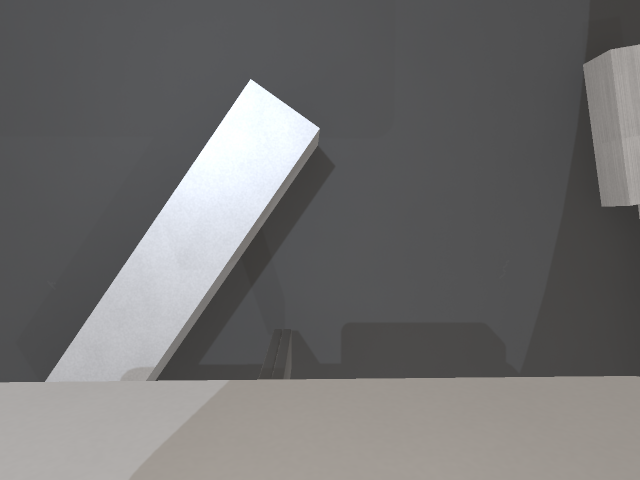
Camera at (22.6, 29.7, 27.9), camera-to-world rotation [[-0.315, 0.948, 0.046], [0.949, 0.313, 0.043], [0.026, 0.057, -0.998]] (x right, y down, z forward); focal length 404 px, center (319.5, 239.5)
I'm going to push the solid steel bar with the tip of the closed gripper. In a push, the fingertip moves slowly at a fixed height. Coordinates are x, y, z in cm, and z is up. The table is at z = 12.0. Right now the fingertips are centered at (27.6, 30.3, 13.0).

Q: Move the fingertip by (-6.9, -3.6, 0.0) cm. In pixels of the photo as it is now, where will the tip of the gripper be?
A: (245, 140)

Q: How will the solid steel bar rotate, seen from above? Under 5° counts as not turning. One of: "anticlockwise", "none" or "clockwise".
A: anticlockwise
